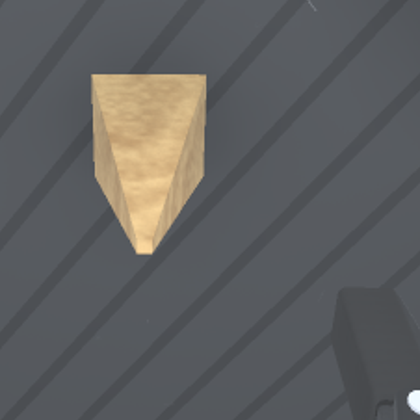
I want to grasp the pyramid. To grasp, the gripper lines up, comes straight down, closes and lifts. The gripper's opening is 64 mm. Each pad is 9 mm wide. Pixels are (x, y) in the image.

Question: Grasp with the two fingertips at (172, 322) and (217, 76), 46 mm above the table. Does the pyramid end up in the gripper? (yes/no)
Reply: no
